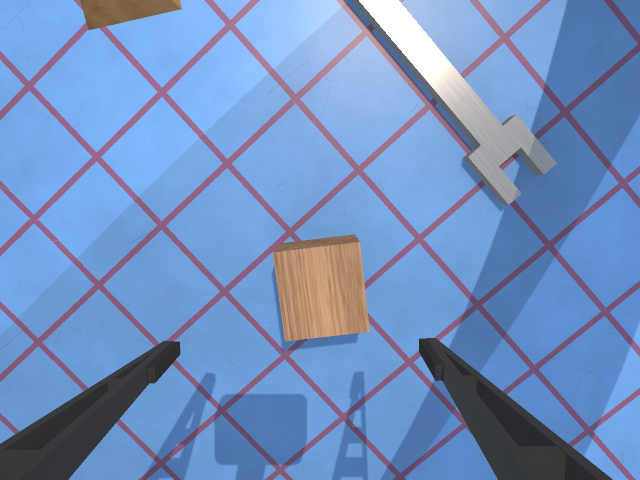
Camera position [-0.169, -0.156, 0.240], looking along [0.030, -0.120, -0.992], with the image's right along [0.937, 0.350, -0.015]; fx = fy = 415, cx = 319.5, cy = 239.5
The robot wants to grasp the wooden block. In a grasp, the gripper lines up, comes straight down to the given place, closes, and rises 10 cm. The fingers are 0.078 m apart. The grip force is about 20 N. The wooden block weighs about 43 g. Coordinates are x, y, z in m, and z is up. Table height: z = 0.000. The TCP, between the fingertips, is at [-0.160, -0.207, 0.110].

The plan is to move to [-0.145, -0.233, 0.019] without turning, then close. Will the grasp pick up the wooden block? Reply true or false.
false

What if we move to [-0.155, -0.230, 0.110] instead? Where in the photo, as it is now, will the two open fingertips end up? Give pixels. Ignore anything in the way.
[172, 411] and [404, 409]

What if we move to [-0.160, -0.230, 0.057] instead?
[205, 347] and [374, 345]

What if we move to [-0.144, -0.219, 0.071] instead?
[239, 349] and [422, 347]

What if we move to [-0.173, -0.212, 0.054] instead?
[191, 301] and [360, 299]
